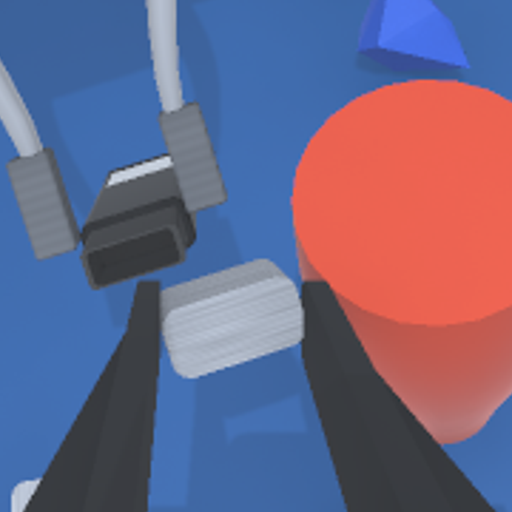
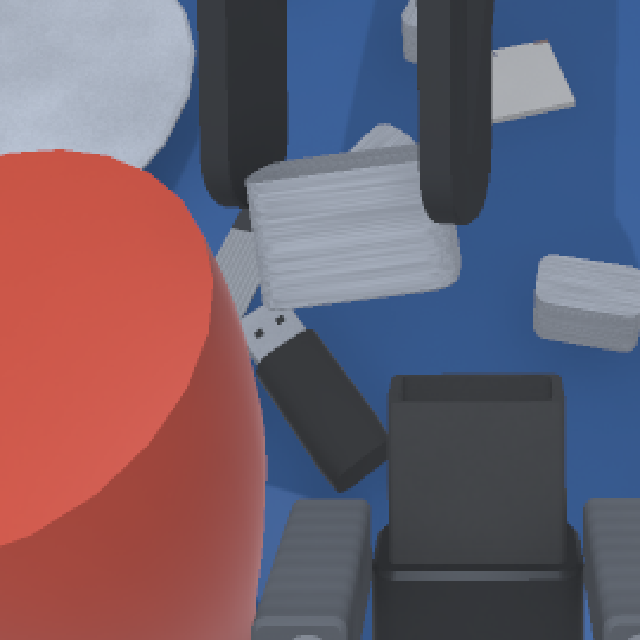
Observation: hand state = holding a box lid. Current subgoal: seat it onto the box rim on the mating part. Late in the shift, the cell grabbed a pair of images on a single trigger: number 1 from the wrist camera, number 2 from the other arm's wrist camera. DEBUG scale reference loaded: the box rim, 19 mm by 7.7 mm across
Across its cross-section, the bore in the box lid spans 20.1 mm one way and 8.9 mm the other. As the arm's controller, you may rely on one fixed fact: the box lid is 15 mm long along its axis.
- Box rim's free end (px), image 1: (133, 257)
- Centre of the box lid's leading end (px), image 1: (221, 304)
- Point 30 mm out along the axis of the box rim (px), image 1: (123, 304)
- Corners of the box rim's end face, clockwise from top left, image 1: (78, 253), (175, 222), (188, 261), (91, 291)
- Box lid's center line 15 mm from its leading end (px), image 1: (235, 327)
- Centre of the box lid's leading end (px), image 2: (364, 284)
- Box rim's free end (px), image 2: (476, 387)
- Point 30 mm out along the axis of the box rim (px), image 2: (473, 113)
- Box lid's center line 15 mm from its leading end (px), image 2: (347, 161)
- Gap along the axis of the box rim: 7.8 mm
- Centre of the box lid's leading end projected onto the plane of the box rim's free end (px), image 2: (365, 349)
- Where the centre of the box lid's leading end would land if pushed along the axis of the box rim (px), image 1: (220, 292)
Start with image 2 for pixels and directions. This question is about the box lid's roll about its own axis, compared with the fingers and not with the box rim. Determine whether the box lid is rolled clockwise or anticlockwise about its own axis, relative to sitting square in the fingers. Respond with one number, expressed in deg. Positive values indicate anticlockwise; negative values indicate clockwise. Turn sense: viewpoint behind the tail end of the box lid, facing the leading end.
16
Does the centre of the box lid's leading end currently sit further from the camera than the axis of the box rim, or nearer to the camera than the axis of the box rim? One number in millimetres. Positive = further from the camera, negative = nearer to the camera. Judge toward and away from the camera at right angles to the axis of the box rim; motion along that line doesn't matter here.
12.4
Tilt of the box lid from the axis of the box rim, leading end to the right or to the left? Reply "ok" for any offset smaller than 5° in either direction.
Right
